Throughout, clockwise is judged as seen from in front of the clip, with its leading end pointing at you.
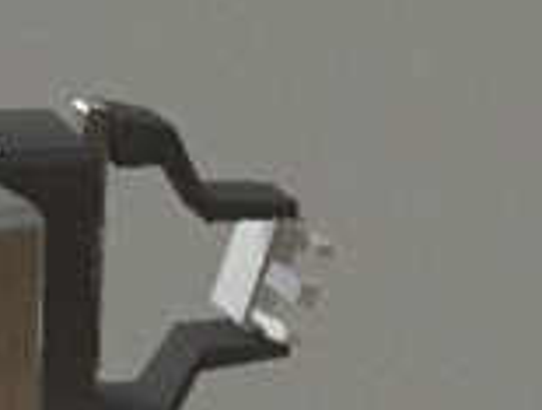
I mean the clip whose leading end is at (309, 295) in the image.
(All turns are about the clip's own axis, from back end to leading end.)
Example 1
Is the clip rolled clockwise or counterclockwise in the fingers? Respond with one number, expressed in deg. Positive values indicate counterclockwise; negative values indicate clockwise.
-19
